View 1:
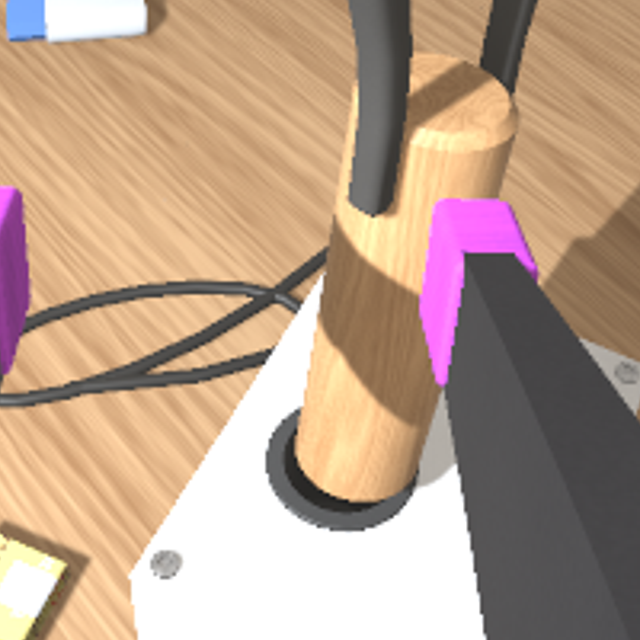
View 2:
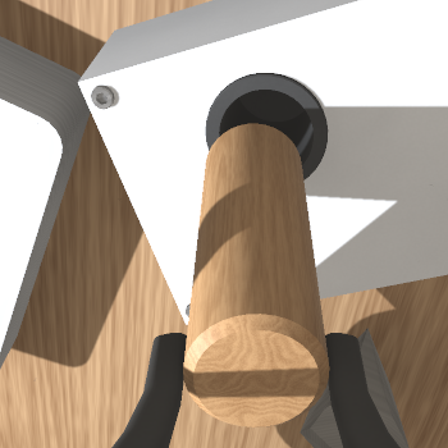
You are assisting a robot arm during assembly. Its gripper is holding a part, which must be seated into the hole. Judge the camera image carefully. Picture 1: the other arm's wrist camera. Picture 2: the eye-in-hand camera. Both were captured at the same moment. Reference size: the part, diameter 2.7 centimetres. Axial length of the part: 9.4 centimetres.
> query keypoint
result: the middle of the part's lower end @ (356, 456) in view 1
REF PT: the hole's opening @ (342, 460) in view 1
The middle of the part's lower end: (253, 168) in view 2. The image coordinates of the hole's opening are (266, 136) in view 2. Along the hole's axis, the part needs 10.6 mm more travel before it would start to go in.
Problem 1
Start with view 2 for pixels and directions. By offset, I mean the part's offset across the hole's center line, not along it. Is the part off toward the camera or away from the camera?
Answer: away from the camera

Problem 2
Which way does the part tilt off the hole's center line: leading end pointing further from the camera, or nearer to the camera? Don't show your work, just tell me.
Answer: further

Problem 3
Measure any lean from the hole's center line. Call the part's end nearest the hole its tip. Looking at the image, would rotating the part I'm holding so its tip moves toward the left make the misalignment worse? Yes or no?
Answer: Yes

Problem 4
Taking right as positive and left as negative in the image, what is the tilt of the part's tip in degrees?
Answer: -5°
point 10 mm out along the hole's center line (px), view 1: (348, 437)
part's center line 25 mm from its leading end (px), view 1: (374, 380)
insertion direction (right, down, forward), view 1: [-0.04, 0.65, 0.76]
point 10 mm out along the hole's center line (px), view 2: (263, 152)
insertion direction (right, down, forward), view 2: [0.08, -0.66, 0.75]
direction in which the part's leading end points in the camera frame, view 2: [-0.01, -0.63, 0.78]
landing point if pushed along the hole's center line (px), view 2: (256, 151)
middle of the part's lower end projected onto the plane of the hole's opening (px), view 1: (350, 480)

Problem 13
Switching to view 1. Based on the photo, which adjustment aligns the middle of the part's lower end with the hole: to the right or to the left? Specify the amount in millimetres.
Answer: 3 mm left

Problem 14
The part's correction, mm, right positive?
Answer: -3 mm
